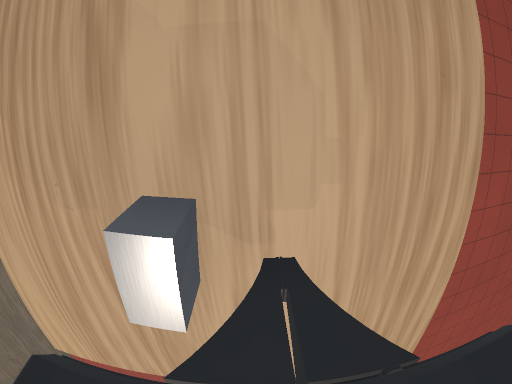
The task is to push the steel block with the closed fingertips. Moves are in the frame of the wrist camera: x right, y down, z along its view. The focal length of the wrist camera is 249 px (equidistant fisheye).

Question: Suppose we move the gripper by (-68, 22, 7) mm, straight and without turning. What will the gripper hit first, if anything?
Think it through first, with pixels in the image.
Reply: Path of the gripper's tip: (278, 263) to (142, 295)
Height above the table: 12 mm to 12 mm
After 27 mm, a finger hits the steel block at (181, 306).
Answer: The steel block
